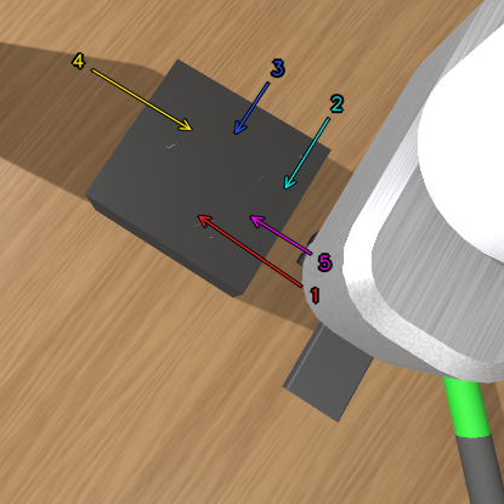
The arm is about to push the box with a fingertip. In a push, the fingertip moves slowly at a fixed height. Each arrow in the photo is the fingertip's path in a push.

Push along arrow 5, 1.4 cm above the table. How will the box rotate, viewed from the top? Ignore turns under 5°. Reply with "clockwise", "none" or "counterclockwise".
none
